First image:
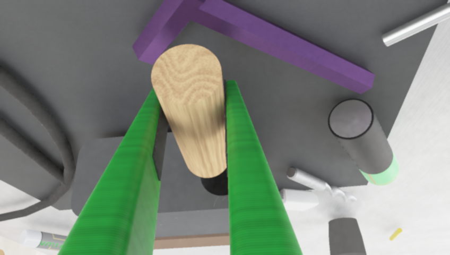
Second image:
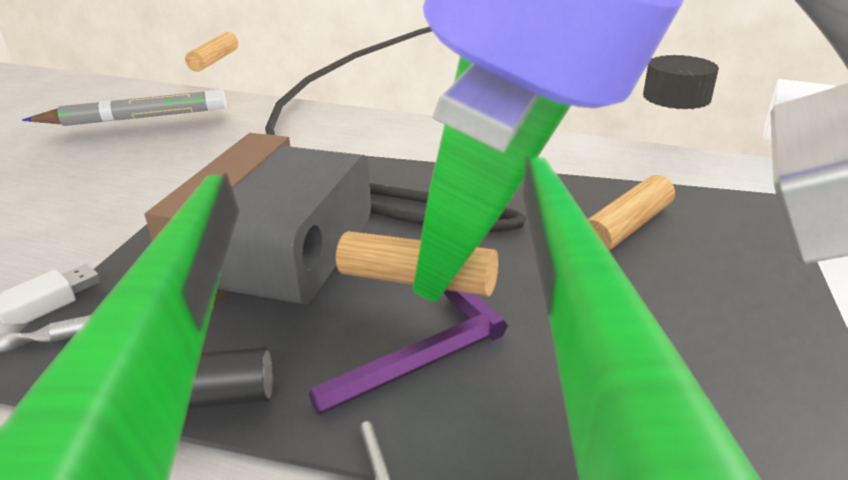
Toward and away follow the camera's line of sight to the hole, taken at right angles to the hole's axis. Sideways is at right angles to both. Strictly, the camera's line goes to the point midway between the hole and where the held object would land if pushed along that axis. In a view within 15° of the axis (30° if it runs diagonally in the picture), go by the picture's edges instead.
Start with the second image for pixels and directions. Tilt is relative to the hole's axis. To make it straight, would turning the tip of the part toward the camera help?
Yes
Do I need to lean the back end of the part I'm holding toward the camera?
No.
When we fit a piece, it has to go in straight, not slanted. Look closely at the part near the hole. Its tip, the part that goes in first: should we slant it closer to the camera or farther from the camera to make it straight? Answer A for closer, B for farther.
A
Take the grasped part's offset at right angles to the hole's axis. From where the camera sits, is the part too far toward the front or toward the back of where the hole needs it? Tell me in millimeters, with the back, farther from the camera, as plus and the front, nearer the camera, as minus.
+5 mm
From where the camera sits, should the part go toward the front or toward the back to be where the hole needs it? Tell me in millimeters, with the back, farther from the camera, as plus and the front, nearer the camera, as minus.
-5 mm
